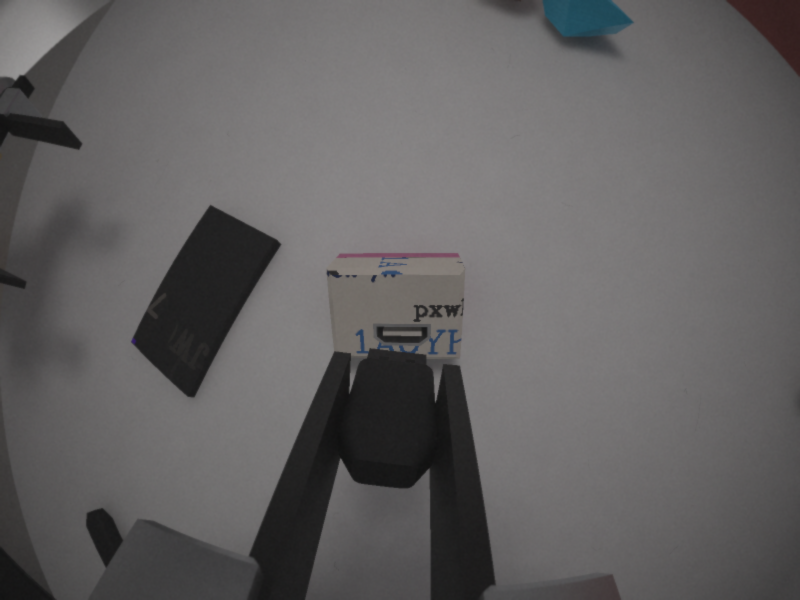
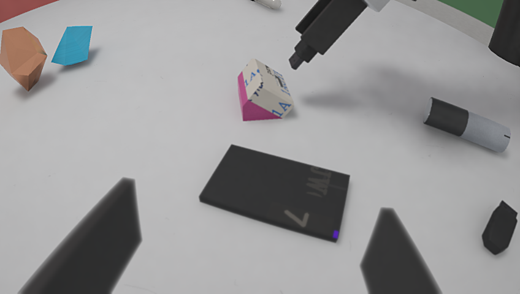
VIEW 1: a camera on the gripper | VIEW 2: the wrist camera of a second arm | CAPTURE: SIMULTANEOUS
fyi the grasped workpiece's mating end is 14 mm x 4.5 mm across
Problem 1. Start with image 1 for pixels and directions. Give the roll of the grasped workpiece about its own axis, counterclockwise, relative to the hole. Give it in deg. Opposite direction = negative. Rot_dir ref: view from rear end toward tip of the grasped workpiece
-7
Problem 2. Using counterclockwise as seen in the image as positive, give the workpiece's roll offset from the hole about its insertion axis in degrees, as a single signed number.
-7
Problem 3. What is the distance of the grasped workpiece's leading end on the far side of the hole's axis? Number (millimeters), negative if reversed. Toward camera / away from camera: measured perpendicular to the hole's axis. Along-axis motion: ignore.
-1
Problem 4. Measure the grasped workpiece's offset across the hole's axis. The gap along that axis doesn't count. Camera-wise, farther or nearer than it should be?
Nearer
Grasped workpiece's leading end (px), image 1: (397, 358)
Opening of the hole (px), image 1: (402, 334)
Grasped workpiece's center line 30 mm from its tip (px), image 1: (387, 443)
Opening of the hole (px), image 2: (279, 81)
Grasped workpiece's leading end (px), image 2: (292, 65)
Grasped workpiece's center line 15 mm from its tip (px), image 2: (306, 48)
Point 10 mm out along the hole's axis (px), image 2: (288, 70)
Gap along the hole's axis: 15 mm
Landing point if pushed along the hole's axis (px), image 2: (278, 81)
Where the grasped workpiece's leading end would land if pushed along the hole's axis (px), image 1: (400, 332)
